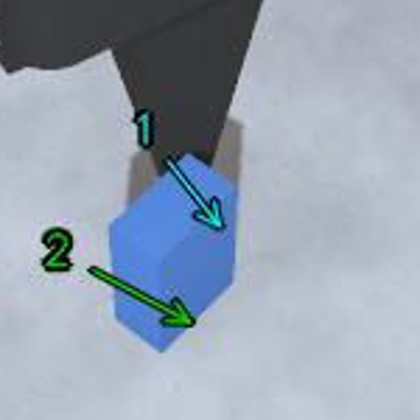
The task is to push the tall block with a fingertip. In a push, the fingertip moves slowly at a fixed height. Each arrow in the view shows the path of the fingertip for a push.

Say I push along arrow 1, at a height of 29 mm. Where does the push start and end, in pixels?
From [167, 160] to [219, 225]

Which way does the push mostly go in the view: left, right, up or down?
down

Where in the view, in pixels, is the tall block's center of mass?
[174, 255]

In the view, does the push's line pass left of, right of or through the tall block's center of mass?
Right of it

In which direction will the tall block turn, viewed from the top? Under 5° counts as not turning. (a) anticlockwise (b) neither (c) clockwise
c
